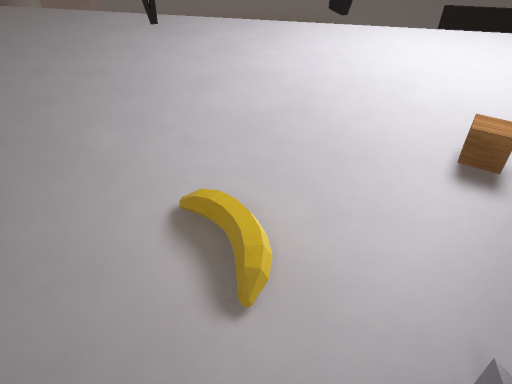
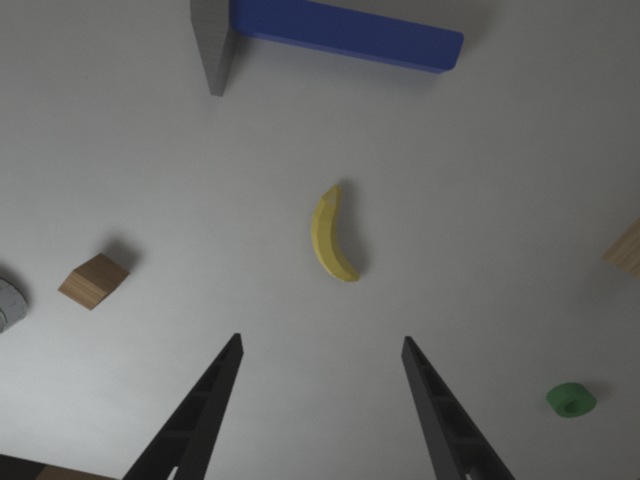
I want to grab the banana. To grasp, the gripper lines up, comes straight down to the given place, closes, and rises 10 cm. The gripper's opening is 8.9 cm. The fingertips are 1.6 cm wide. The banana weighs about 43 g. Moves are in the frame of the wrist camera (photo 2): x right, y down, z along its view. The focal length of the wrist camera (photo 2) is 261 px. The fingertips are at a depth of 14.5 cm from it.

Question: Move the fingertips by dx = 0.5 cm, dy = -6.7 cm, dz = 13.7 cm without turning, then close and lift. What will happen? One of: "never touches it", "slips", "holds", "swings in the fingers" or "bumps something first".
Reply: holds

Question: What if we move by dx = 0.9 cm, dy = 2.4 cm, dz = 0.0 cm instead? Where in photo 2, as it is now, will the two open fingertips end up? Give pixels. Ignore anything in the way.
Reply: (258, 387) and (419, 390)

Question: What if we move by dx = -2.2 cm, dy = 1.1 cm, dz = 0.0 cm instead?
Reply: (203, 362) and (363, 365)
